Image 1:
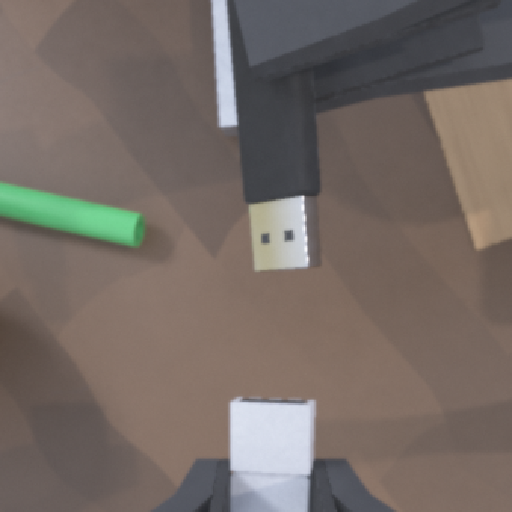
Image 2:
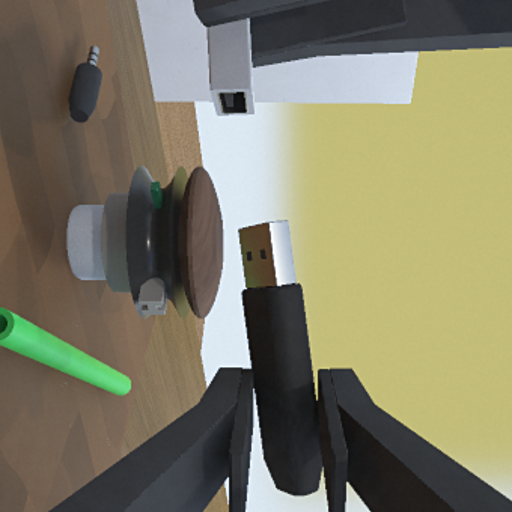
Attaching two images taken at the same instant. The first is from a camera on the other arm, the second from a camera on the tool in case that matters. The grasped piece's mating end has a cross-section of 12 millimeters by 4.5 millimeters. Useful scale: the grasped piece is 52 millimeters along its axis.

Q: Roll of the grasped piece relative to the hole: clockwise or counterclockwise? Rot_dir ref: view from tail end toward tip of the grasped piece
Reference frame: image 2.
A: clockwise
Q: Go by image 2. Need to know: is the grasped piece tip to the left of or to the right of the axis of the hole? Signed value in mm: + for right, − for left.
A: 4.3
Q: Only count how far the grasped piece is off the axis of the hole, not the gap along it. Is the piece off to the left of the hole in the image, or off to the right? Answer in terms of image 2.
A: It's off to the right.
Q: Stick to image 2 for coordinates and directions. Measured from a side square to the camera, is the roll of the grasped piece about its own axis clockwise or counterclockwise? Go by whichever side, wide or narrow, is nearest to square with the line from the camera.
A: clockwise
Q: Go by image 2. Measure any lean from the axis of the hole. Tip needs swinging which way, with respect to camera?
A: Away from the camera.
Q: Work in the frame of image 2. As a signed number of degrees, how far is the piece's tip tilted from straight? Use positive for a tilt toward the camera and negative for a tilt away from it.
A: +5°
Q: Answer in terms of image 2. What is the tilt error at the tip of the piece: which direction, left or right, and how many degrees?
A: Left, 5°
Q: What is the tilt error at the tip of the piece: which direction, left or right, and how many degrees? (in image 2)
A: Left, 5°
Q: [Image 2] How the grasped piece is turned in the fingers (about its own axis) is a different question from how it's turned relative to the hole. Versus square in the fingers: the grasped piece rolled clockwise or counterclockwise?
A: clockwise
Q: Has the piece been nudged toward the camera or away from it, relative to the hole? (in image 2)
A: Toward it
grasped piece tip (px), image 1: [287, 269]
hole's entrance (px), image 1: [273, 401]
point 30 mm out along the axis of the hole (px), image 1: [276, 239]
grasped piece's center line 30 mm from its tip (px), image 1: [273, 88]
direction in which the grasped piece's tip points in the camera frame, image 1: [0.09, 0.97, 0.21]
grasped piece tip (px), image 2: [262, 224]
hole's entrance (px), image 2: [233, 103]
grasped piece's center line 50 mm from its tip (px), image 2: [295, 477]
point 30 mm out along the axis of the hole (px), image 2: [241, 256]
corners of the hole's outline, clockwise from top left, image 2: [218, 92], [244, 91], [247, 112], [223, 113]
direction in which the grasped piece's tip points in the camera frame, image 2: [-0.13, -0.99, -0.09]
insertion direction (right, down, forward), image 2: [-0.05, -1.00, 0.00]
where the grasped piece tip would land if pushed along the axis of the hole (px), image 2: [255, 97]
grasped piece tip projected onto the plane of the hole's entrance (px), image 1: [284, 404]
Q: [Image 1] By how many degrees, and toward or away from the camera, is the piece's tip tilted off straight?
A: 4 degrees, away from the camera.
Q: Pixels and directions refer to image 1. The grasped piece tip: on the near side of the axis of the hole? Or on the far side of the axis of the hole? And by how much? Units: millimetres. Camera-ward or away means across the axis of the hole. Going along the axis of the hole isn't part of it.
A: near side, 4.7 mm
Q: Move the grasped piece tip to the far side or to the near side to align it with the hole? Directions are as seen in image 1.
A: far side
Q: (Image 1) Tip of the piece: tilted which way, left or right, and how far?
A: 6° to the right
